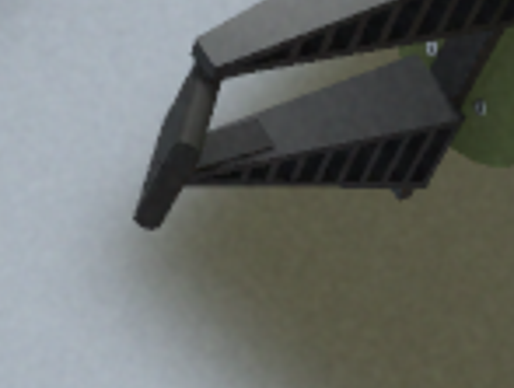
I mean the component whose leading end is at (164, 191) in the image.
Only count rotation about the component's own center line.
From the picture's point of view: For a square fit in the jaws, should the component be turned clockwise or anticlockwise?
anticlockwise
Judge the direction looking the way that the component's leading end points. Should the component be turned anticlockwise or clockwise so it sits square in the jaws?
clockwise
